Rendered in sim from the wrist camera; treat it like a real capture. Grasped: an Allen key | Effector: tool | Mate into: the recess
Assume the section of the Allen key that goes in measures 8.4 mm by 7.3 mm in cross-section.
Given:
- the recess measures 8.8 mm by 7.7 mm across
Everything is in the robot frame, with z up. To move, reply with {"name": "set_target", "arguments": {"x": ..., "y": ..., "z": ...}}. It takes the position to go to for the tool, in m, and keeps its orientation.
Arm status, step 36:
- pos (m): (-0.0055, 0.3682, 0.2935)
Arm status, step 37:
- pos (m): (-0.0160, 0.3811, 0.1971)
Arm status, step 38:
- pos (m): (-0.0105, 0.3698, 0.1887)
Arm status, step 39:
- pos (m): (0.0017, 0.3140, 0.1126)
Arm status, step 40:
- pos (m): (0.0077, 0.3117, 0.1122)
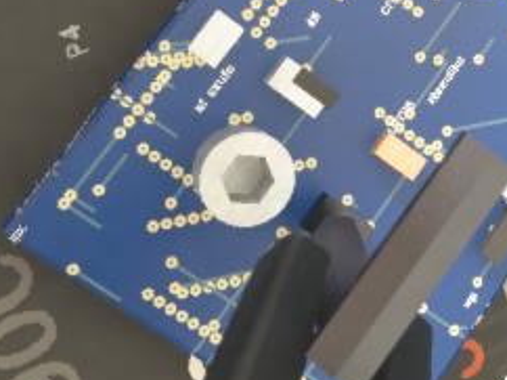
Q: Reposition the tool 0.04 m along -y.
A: {"name": "set_target", "arguments": {"x": 0.0077, "y": 0.2717, "z": 0.1122}}
